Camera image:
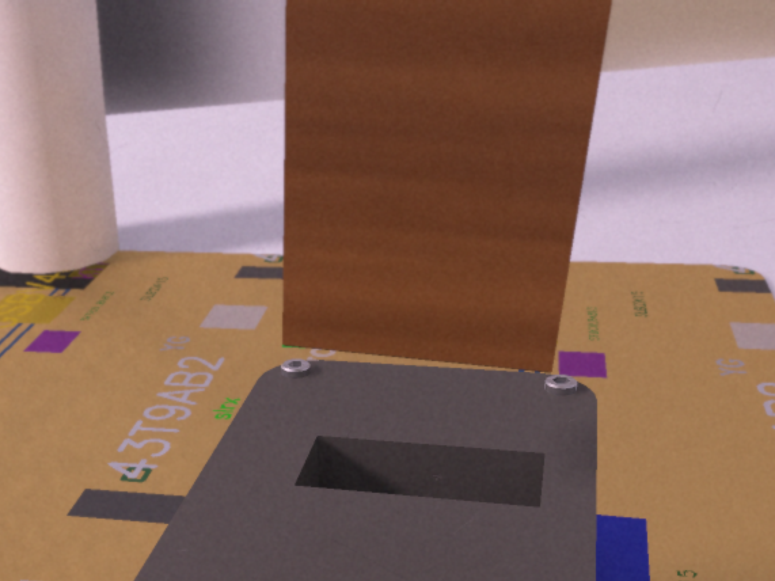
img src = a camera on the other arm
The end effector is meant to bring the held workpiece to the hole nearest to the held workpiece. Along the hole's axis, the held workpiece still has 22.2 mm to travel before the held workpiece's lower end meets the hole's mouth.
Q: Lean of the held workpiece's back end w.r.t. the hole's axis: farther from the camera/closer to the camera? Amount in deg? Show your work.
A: If it were straight, the held workpiece would be seen about 67° from end-on
It's seen about 64° from end-on
Its back end leans 67 - 64 = 3° closer to the camera, so its leading end points farther from the camera
Answer: Closer, 3°
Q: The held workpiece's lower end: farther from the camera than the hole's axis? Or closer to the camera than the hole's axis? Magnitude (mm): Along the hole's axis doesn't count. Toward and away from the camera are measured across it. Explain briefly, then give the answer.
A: Leading end at [420, 334], hole at [421, 469]
Gap along the axis ≈ 22.2 mm
Pushed straight in, it lands at [416, 490]
Its miss has a component of 21.6 px closer to the camera
Scale that way ≈ 3.71 px/mm
Offset = 21.6 / 3.71 = 5.8 mm
Answer: Closer, 5.8 mm
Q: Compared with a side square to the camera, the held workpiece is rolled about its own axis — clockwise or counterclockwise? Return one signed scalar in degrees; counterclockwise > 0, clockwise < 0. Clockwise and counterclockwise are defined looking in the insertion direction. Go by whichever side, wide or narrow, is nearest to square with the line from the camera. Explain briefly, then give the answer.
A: Across its leading end, its midline runs from [294, 321] to [552, 347]
Square to the camera, that would run from [292, 325] to [552, 342]
So it's rolled about 4° clockwise
Answer: -4
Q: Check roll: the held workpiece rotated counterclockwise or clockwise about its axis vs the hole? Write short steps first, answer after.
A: Across its leading end, its midline runs from [294, 321] to [552, 347]
Matched to the hole, that would run from [294, 320] to [552, 348]
So it's rolled about 2° counterclockwise
Answer: Counterclockwise
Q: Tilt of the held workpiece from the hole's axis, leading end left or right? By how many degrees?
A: Left, 3°
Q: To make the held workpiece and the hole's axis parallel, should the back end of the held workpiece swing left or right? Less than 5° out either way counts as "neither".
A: neither
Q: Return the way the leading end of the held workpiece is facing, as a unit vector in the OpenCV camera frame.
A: [0.01, 0.83, 0.56]
